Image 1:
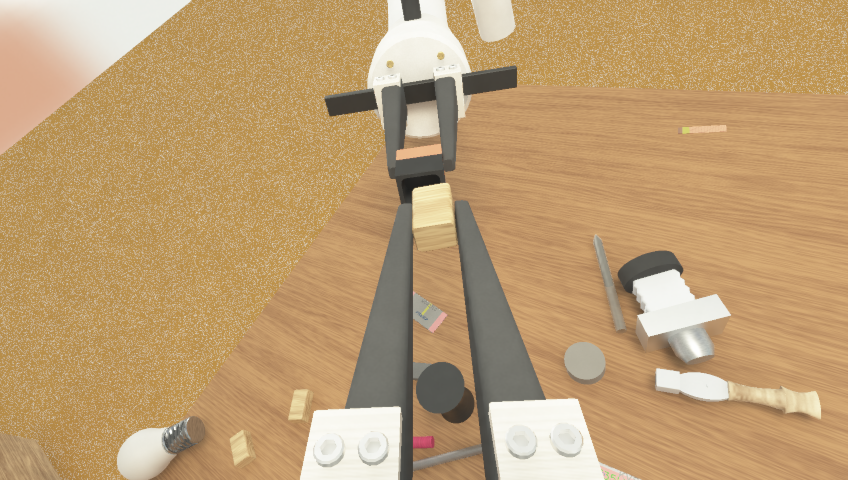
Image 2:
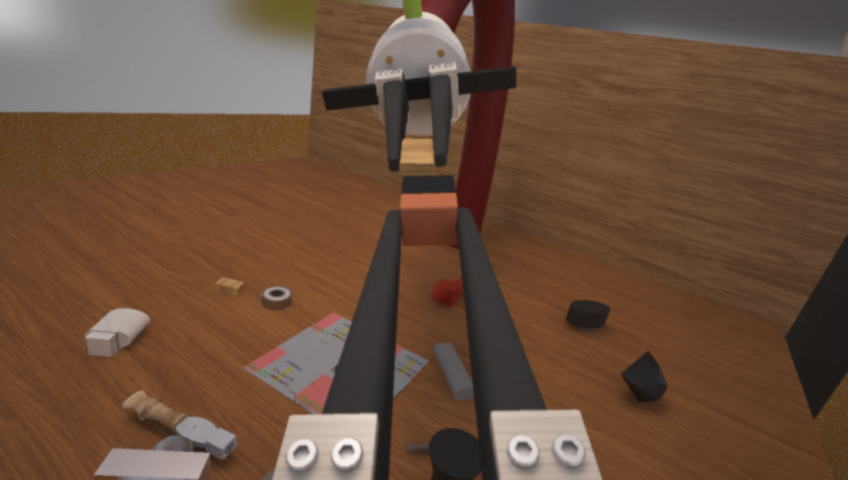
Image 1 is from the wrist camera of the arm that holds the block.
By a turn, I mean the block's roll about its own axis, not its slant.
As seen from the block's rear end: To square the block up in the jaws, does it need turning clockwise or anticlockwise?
Clockwise
